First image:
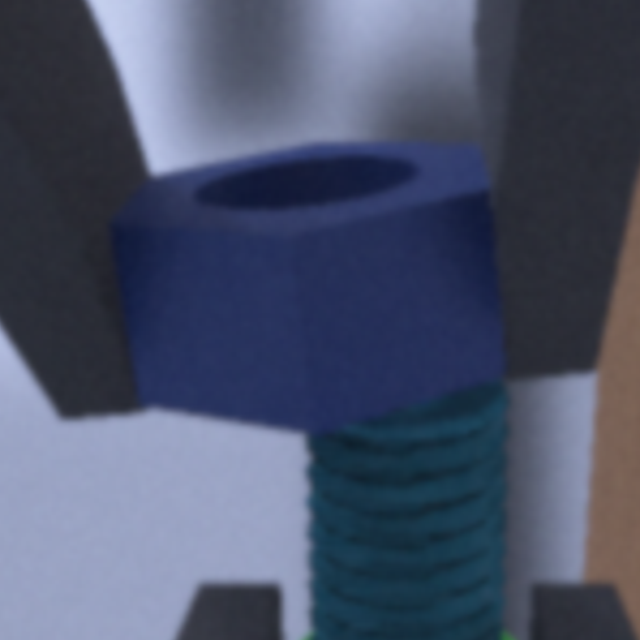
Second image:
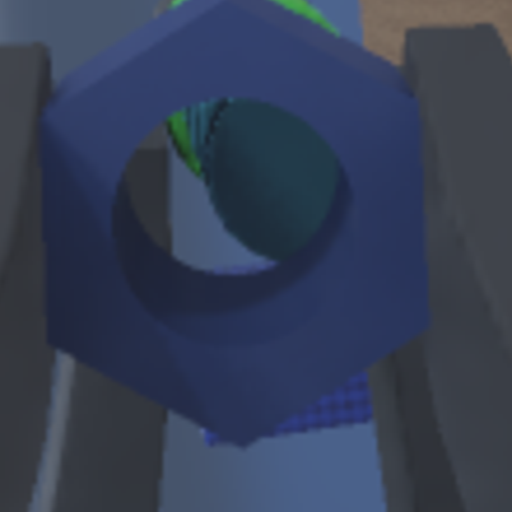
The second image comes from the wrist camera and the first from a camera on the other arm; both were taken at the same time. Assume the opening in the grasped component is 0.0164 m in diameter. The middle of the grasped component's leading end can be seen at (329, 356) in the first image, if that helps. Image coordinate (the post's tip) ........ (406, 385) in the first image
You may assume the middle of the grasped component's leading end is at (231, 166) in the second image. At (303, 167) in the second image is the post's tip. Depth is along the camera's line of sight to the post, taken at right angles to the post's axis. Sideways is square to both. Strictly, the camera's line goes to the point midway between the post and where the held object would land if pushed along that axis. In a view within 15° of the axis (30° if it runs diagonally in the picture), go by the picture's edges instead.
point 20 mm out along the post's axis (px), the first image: (406, 120)
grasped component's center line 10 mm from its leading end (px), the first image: (313, 228)
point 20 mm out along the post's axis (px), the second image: (353, 253)
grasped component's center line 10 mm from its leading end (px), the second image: (233, 205)
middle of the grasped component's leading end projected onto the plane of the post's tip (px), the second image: (229, 159)
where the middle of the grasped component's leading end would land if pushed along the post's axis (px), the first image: (329, 379)

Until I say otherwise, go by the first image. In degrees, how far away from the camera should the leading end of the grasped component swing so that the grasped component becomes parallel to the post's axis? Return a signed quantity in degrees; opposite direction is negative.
0

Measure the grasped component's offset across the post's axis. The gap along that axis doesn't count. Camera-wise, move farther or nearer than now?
Nearer

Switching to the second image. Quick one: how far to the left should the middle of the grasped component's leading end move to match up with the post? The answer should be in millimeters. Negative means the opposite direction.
-4.9

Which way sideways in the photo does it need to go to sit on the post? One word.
right

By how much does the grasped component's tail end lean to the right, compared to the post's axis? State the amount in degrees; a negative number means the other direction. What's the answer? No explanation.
-5

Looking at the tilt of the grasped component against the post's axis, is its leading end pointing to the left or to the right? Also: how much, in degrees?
right, 5°
